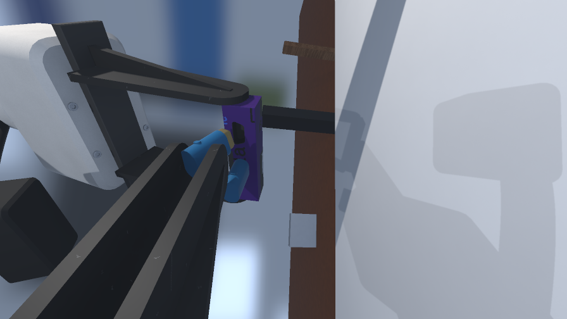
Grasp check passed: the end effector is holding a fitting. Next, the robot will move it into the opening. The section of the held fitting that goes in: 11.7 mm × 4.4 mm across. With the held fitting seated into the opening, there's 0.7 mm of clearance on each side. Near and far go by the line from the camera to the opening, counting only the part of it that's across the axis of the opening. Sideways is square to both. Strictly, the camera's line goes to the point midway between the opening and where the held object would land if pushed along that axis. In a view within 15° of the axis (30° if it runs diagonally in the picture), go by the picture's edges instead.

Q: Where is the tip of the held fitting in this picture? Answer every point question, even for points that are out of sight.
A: (229, 138)

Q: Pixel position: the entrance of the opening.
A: (238, 133)

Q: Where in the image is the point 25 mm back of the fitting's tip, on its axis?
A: (192, 163)

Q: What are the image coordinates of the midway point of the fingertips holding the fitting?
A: (205, 156)

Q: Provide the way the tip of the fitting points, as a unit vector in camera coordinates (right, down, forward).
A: [0.44, -0.50, 0.75]

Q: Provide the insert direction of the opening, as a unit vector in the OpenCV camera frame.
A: [0.12, -0.58, 0.81]

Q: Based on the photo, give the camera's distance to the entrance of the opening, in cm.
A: 12.6 cm

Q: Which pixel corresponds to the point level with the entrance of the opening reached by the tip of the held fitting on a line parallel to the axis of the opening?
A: (232, 132)

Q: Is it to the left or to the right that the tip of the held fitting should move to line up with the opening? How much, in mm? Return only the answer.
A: Right, 3 mm

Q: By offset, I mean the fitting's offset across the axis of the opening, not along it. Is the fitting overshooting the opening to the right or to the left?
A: left

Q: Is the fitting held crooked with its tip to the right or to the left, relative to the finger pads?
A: Right

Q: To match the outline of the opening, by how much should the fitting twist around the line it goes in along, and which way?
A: Clockwise, 15.1°.

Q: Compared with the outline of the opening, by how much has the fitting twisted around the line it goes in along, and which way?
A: Anticlockwise, 15.1°.

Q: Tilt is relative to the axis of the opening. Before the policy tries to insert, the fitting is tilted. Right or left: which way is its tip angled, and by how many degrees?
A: Right, 16.8 degrees

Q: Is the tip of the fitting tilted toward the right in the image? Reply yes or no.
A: yes
